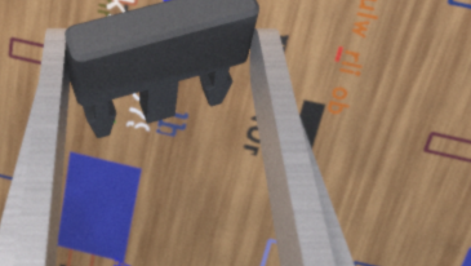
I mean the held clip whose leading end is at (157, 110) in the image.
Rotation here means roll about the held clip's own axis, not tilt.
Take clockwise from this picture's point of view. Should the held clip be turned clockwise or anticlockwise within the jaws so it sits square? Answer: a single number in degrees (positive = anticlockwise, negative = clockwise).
-17
